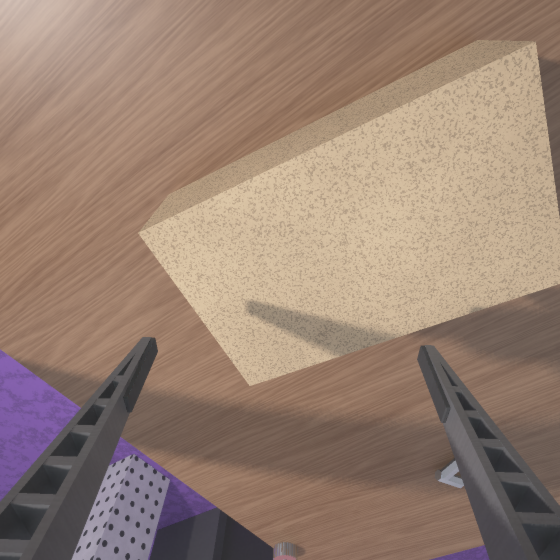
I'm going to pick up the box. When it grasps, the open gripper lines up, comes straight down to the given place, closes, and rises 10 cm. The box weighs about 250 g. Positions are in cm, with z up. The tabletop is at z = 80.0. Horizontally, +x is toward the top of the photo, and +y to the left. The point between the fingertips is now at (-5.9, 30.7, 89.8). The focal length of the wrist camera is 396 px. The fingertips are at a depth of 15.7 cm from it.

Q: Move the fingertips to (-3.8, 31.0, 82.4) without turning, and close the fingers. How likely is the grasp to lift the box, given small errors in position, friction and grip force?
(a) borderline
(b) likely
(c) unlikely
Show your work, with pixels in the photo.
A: Open fingertips: (186, 222) and (382, 227)
Their height above the table: 2.4 cm
Way in: a finger hits the box at (393, 257).
Answer: c

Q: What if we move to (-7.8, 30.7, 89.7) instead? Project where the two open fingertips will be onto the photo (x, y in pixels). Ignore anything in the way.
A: (164, 377) and (410, 384)

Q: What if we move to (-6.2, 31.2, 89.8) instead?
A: (146, 350) and (404, 357)

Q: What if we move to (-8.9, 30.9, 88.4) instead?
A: (172, 373) and (393, 380)

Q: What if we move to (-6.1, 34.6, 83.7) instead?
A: (120, 270) and (314, 275)

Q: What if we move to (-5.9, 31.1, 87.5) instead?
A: (164, 309) and (396, 316)

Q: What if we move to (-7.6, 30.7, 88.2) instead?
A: (173, 350) and (402, 357)

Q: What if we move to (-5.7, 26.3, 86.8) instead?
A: (271, 299) and (500, 305)

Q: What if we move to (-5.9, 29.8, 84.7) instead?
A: (205, 278) and (410, 284)
